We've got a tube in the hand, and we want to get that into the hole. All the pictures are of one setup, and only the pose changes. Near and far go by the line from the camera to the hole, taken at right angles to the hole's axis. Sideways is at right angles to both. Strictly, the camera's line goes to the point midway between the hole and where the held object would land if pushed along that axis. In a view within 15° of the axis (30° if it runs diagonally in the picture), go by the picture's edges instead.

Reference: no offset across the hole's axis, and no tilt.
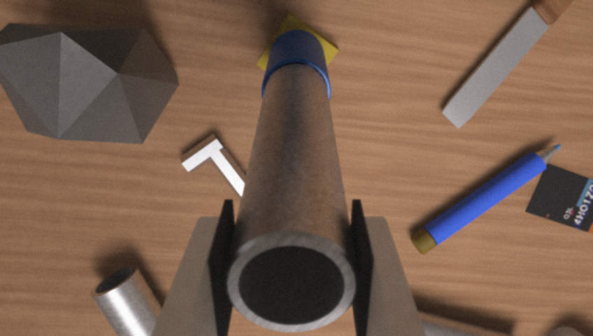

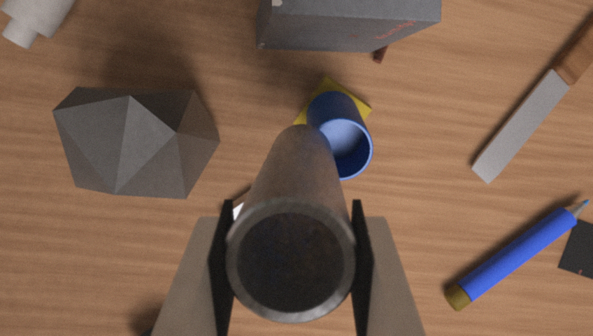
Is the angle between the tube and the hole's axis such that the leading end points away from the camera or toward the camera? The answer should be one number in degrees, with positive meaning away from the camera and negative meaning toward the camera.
9

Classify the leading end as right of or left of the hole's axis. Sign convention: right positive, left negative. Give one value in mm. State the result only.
-14.8

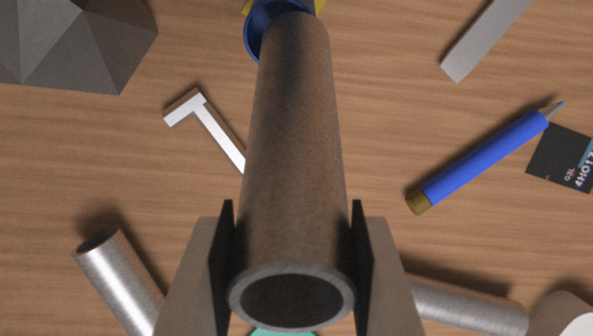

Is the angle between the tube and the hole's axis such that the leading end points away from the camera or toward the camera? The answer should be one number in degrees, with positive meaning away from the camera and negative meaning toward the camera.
-10

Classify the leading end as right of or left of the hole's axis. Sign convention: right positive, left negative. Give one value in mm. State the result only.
5.3

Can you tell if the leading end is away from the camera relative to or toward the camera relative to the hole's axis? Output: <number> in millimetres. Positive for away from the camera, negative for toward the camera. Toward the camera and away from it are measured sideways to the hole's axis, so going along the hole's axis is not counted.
1.6

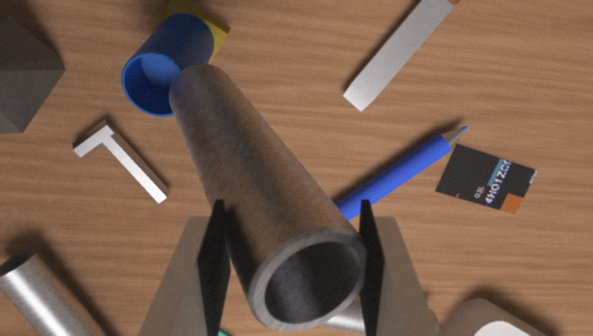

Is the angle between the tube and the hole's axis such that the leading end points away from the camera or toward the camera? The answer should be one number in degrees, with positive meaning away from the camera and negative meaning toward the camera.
16

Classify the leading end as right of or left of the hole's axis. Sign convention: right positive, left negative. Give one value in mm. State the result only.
15.3

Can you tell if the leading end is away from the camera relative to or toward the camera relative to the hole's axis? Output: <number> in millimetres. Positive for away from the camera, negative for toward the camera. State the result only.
-10.0

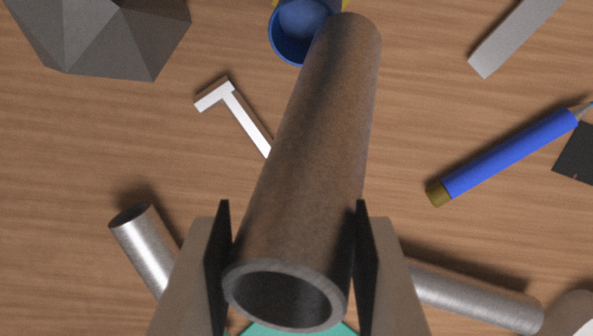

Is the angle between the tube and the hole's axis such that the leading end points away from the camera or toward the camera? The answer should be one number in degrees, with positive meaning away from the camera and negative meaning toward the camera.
-8

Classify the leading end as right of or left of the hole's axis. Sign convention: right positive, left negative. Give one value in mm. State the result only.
15.4

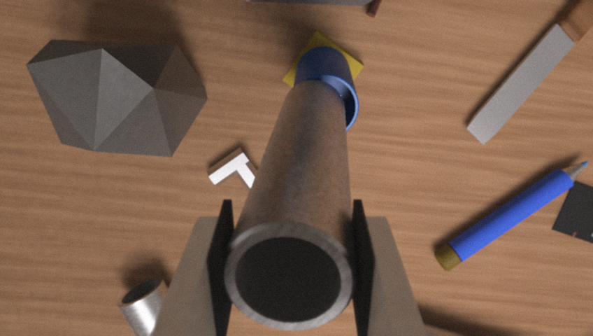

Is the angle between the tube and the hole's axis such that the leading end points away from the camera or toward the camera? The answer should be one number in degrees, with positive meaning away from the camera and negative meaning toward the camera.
2

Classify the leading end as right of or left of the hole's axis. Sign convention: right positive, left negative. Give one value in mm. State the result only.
-4.1

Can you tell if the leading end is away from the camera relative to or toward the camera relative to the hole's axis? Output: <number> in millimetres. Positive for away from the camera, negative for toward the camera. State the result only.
0.1

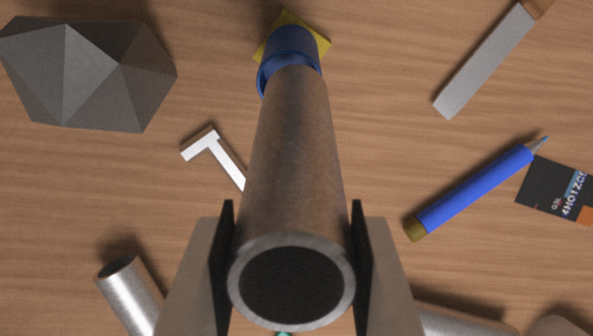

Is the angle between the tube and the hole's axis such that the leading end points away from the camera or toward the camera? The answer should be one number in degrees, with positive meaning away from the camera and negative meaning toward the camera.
0

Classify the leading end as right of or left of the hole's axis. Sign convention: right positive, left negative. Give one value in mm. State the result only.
2.7

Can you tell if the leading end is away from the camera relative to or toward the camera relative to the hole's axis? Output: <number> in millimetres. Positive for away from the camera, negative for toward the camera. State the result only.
0.6

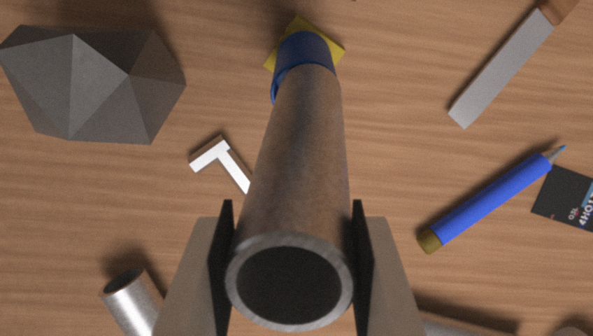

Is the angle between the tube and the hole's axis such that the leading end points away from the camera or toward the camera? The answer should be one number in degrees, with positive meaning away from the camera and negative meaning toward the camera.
0

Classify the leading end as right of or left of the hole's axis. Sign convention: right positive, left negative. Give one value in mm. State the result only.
1.8

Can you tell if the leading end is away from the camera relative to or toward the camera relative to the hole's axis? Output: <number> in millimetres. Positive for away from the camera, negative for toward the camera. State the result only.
-0.8
